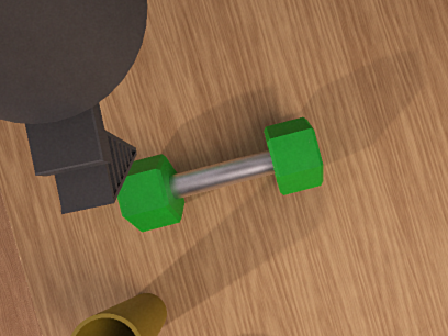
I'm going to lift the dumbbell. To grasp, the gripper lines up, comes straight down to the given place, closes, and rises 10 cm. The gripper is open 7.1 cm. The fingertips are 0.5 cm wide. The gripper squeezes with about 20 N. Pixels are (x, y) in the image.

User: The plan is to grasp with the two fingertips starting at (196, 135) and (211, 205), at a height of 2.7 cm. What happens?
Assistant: It swings in the fingers, since they grip too far from its center of mass.
